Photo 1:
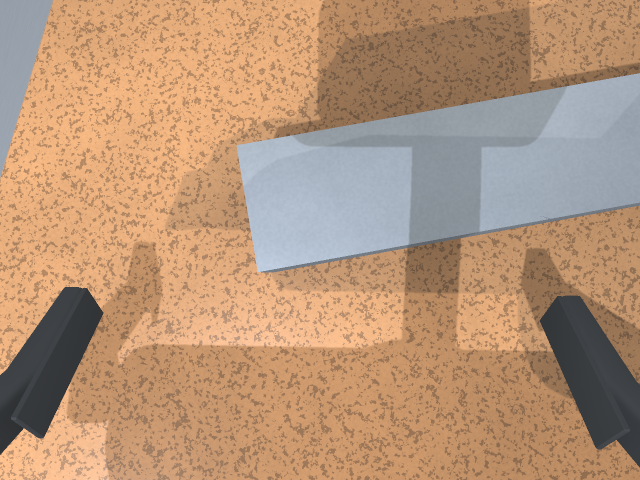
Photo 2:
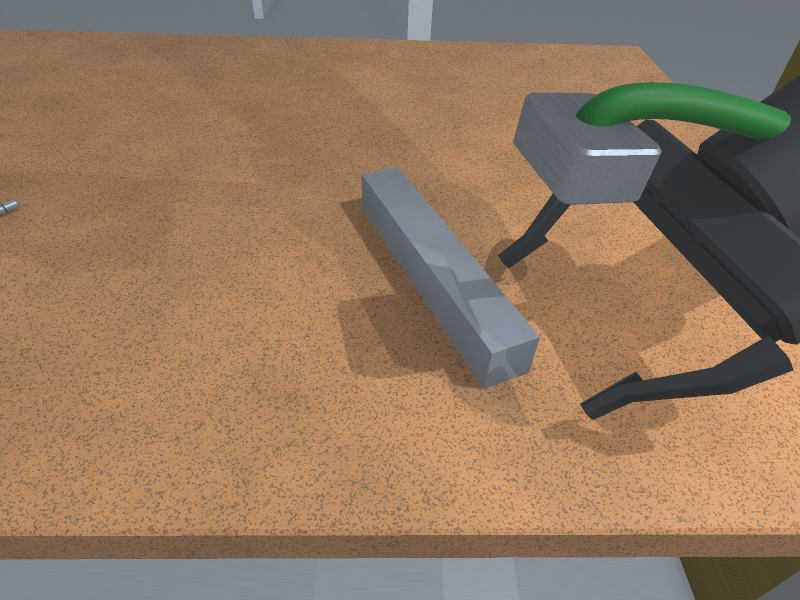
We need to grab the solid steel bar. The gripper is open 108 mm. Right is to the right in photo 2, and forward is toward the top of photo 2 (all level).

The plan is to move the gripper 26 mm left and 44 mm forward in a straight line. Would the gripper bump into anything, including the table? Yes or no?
Yes
